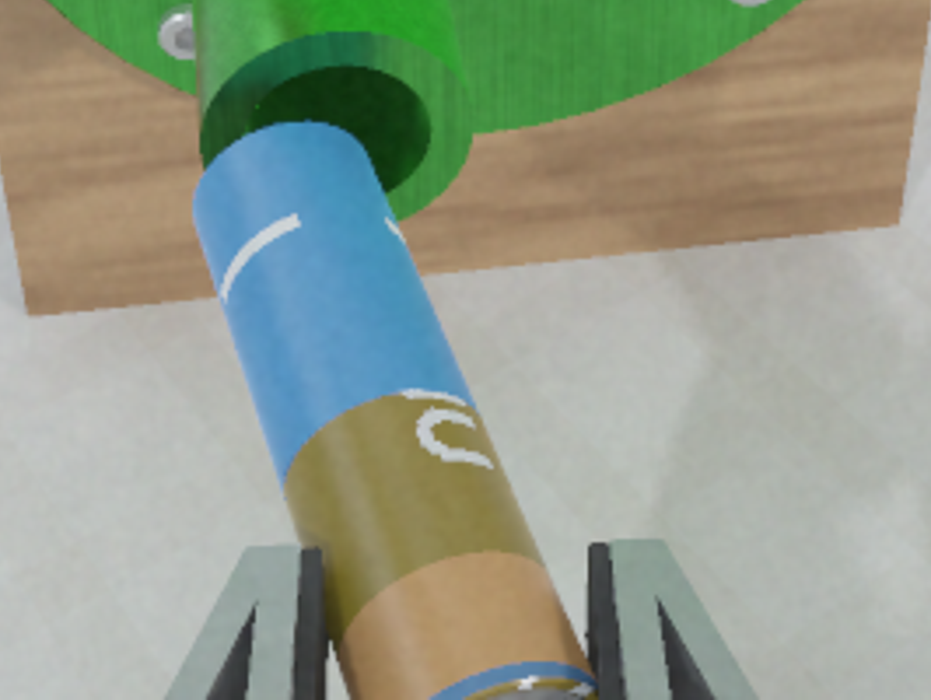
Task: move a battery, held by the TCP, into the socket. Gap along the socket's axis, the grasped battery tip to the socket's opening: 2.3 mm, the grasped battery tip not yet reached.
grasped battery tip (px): (281, 189)
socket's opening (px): (337, 138)
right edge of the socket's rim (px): (431, 126)
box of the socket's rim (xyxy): [243, 65, 430, 207]
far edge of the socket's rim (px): (344, 206)
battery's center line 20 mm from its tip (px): (354, 381)
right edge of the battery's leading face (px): (369, 166)
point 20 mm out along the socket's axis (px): (363, 330)
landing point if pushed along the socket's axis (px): (279, 168)
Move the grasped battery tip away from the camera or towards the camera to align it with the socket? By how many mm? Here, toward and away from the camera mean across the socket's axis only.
2.4 mm towards
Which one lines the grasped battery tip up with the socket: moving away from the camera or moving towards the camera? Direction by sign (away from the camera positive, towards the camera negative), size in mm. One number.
-2.4
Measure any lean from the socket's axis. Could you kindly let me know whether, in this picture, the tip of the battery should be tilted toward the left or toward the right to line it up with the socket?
The tip should be tilted toward the right.
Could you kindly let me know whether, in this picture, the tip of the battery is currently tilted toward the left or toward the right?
The tip is tilted toward the left.
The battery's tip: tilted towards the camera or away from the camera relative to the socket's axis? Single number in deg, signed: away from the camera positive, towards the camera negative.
-1
